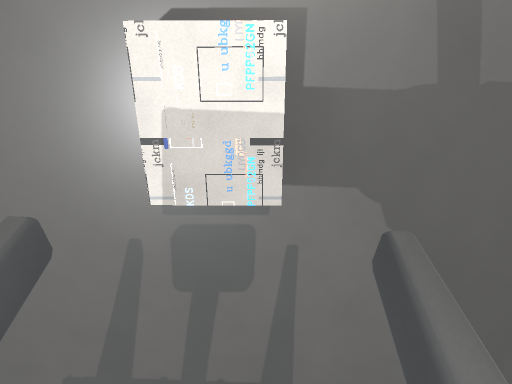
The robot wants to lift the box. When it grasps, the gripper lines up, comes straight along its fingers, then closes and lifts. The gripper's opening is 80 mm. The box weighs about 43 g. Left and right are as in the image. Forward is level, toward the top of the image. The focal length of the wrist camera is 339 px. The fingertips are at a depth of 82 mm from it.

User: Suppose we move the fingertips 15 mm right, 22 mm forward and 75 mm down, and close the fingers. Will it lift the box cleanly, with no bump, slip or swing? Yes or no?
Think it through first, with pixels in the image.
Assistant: Open fingertips: [173, 96] and [364, 103]
Their height above the table: 32 mm
Way in: a finger hits the box at [166, 117].
Answer: No
